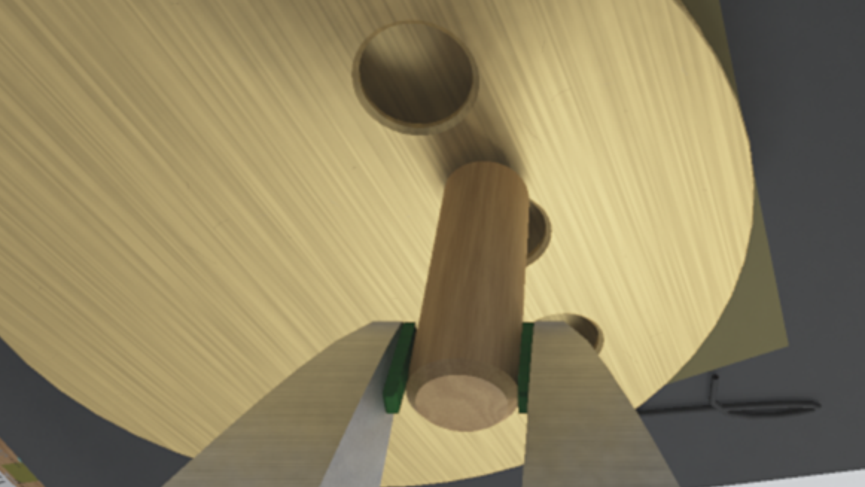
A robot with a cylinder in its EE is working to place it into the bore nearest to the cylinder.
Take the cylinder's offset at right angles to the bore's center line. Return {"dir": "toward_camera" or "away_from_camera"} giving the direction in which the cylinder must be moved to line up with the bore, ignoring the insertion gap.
{"dir": "away_from_camera"}
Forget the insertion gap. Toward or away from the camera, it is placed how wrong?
Too much toward the camera
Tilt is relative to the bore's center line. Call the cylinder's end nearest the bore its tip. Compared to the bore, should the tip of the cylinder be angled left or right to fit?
Left.
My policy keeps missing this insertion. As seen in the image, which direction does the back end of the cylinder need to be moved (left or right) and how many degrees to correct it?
Right, 7 degrees
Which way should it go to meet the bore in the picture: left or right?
Right
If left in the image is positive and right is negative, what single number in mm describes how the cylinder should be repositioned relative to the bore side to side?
-2 mm
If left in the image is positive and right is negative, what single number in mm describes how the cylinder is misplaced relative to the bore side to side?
+2 mm
